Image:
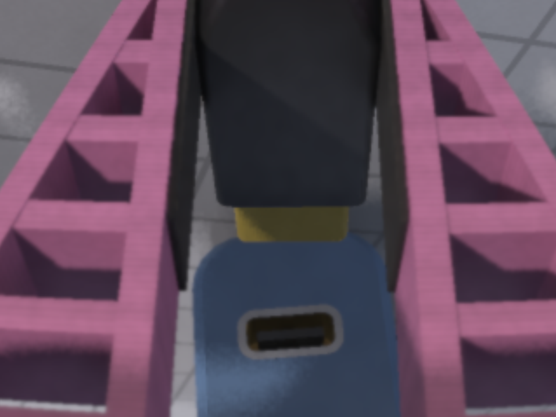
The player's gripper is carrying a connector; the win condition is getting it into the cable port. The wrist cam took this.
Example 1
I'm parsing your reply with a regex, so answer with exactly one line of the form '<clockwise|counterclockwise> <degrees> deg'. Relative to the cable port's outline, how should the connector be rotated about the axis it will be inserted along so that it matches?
counterclockwise 5 deg
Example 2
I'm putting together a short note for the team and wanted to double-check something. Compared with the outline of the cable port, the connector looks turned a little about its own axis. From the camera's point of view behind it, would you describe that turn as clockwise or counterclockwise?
Clockwise
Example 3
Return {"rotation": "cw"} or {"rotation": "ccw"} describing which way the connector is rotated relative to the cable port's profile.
{"rotation": "cw"}
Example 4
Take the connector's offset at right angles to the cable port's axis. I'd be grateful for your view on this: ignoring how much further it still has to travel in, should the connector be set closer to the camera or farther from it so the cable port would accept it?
farther
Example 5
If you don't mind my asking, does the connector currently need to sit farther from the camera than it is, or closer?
farther
